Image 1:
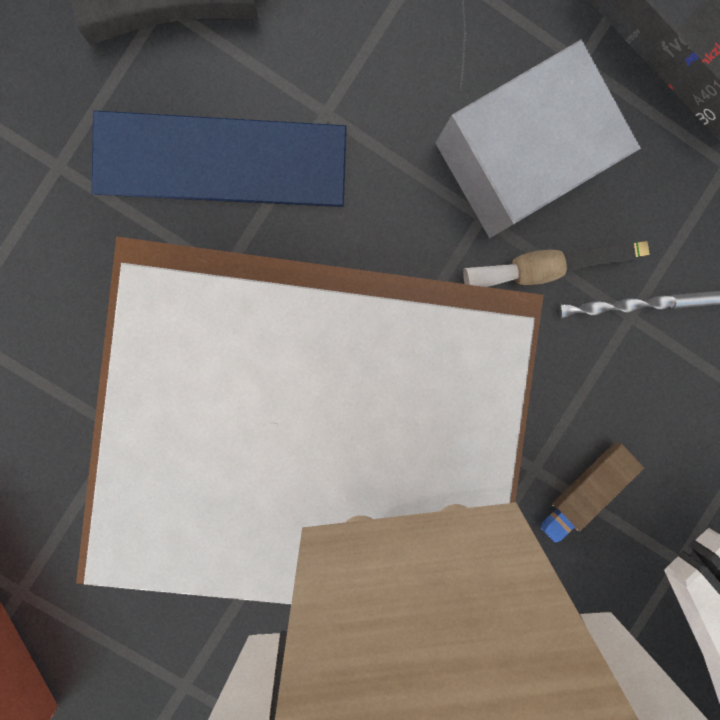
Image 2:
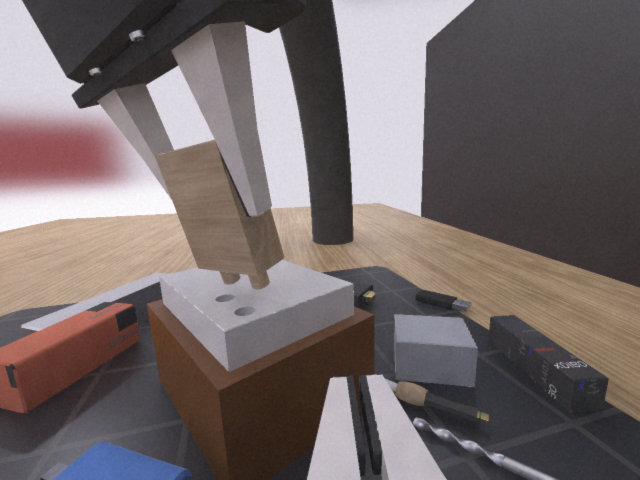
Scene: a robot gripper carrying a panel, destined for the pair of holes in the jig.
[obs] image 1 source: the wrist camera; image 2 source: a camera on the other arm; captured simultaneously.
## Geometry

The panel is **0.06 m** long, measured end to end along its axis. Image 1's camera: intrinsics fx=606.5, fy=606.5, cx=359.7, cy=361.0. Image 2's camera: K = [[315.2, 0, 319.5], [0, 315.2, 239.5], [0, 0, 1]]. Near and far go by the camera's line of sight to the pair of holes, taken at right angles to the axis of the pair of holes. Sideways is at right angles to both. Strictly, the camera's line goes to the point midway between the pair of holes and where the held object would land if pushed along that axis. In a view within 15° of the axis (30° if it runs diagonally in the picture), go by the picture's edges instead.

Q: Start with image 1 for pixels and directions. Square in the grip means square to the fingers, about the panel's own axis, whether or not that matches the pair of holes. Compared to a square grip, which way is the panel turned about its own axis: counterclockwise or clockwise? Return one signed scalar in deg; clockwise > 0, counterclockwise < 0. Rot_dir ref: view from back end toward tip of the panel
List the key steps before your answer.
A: Across its tip, its midline runs from (341, 533) to (474, 518)
Square in the fingers, that would run from (341, 530) to (474, 522)
So it's rolled about 3° counterclockwise
=> -3

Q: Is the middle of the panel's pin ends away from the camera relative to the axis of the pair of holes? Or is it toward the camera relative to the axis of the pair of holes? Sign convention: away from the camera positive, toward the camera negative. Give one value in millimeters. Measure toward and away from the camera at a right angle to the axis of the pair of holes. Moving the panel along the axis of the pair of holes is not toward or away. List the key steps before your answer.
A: Image 1: tip at (407, 526), pair of holes at (414, 555)
Image 2: tip at (246, 283), pair of holes at (234, 304)
Let g be the gap along the axis, d the offset away from image 1's camera, and s the offset to the right in image 1
s ≈ 1.3 mm
In image 1 it looks -5.5 mm out along the axis: 0.37 g + 0.93 d - 0.01 s = -5.5
In image 2 it looks 8.4 mm out along the axis: 0.92 g - 0.32 d - 0.22 s = 8.4
Solving: g = 6.5 mm, d = -8.5 mm
=> -8.5

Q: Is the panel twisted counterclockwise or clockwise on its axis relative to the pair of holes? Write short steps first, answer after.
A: Across its tip, its midline runs from (341, 533) to (474, 518)
Matched to the pair of holes, that would run from (341, 518) to (473, 533)
So it's rolled about 15° counterclockwise
=> counterclockwise

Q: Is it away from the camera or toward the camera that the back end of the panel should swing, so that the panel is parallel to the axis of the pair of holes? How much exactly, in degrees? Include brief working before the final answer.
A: If it were straight, the panel would be seen about 19° from end-on
It's seen about 30° from end-on
Its back end leans 30 - 19 = 11° away from the camera, so its tip points toward the camera
=> 11 degrees toward
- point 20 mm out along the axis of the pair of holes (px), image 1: (431, 595)
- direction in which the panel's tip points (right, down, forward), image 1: [-0.02, -0.25, 0.97]
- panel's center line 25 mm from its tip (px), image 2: (228, 230)
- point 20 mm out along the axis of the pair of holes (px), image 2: (229, 258)
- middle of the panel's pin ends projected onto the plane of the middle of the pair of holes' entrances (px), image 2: (247, 296)
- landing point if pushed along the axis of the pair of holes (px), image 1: (403, 516)
